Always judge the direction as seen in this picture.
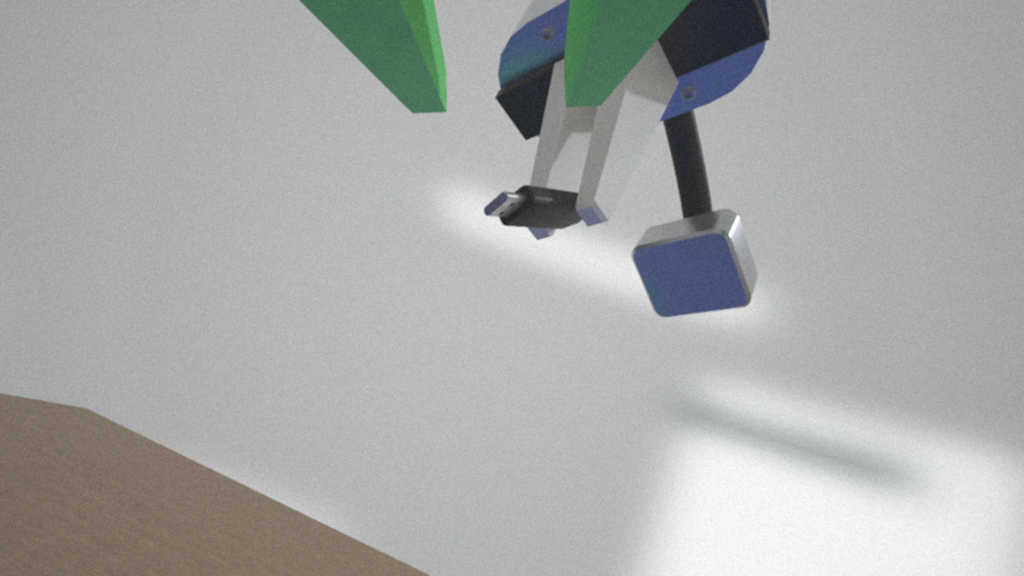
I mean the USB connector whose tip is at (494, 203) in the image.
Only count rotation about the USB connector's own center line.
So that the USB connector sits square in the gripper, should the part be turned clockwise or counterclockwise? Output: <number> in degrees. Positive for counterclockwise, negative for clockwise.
-19
